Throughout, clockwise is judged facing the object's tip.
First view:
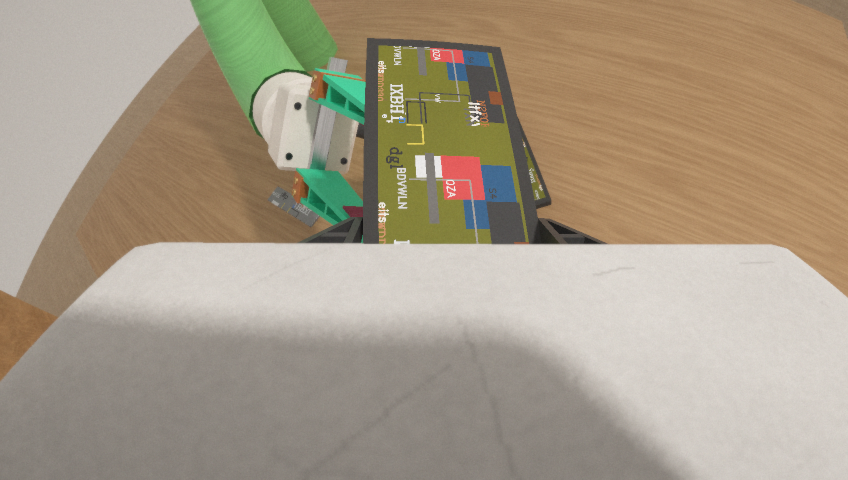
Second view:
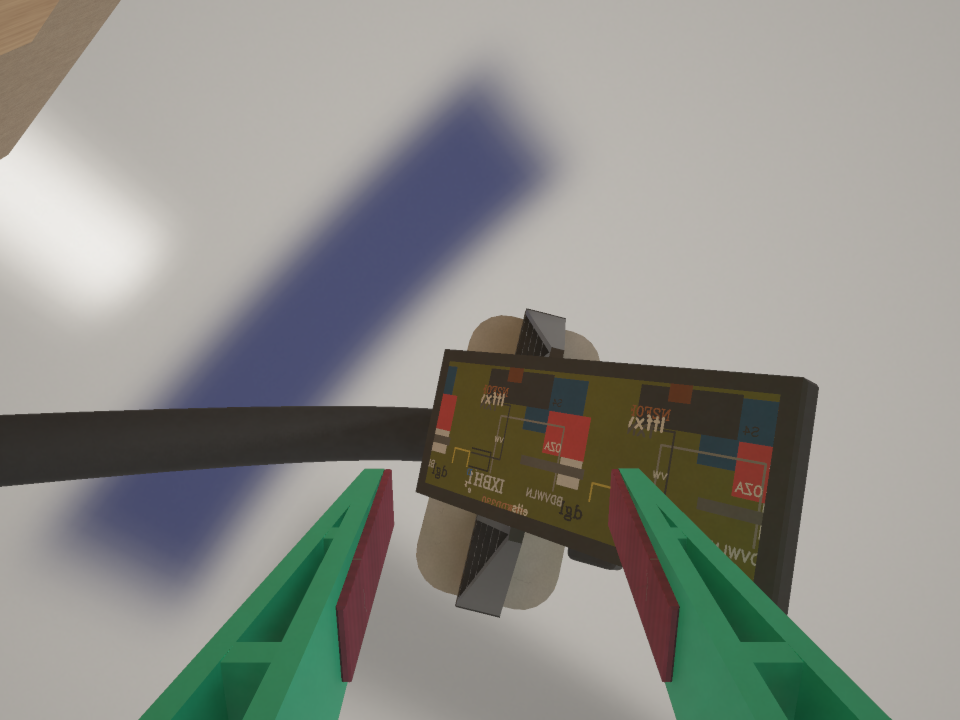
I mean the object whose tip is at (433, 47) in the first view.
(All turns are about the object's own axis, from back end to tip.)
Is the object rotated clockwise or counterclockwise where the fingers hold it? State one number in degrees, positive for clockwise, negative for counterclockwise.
-7
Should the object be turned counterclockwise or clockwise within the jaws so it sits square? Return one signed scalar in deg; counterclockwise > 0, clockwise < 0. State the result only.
-7
